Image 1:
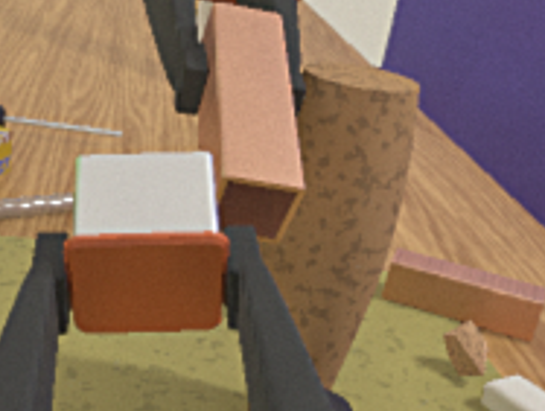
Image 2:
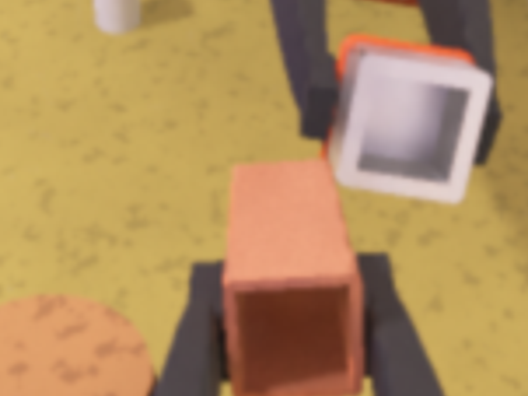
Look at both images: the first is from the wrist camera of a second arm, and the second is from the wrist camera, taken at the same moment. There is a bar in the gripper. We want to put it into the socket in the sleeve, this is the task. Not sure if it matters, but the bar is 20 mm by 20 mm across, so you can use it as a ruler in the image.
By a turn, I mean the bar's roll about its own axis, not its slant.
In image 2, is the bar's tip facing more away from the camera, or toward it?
Away
